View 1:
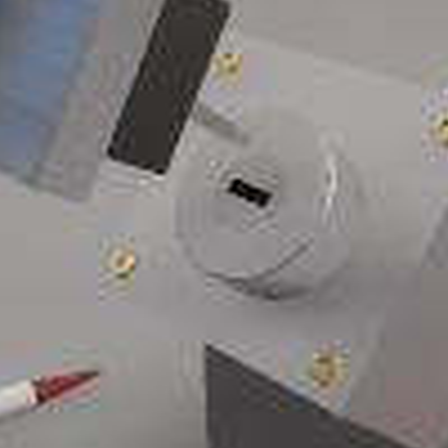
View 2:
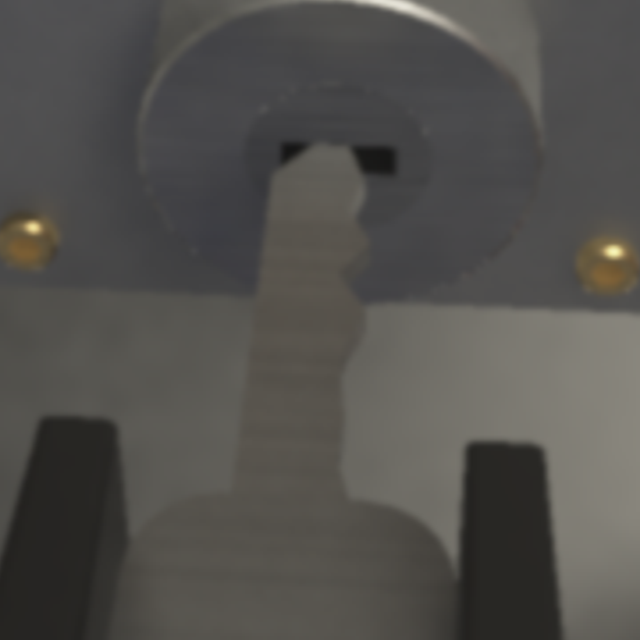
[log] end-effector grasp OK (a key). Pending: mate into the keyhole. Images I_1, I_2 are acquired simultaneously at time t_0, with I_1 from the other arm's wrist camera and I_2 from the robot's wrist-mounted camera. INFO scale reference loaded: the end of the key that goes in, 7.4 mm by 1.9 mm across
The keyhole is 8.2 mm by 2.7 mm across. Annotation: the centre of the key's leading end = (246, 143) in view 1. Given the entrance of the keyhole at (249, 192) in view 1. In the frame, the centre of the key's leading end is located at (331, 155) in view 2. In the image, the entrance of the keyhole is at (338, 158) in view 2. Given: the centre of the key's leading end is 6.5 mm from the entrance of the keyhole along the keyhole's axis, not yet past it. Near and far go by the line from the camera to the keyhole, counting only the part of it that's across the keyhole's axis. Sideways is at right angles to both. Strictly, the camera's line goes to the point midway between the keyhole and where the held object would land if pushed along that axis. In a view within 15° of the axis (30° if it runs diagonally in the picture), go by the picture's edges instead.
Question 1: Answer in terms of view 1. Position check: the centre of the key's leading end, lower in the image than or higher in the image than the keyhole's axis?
Higher

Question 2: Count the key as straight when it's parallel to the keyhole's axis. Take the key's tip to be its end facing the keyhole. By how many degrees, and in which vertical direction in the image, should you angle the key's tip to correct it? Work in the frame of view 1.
2° down

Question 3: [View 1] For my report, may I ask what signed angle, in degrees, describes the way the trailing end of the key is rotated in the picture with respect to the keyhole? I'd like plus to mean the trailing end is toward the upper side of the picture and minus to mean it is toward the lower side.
-2°
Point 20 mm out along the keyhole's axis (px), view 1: (181, 145)
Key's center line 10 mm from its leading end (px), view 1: (211, 120)
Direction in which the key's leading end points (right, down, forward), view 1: [0.60, 0.25, 0.76]
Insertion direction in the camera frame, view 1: [0.58, 0.29, 0.76]
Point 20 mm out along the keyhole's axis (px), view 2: (317, 373)
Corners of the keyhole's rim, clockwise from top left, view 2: (280, 141), (396, 146), (395, 175), (280, 170)
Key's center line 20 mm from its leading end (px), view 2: (308, 394)
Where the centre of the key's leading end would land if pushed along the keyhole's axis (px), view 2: (338, 91)
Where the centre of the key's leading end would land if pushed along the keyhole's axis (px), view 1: (267, 159)
